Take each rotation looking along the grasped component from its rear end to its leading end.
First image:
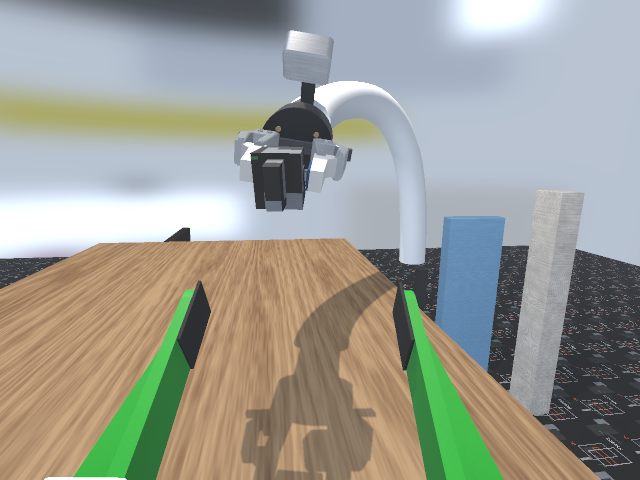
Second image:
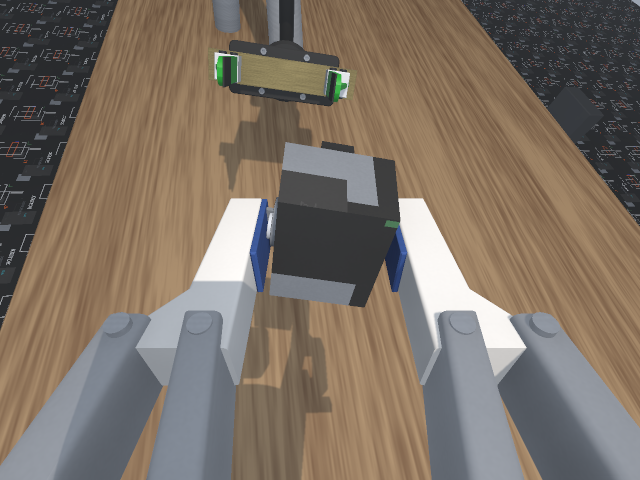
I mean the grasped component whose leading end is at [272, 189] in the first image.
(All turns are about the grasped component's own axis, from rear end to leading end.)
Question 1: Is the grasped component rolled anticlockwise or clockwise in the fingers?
clockwise

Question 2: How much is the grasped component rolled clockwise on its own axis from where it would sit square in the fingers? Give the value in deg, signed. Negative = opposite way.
9.1

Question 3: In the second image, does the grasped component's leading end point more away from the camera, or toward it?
away
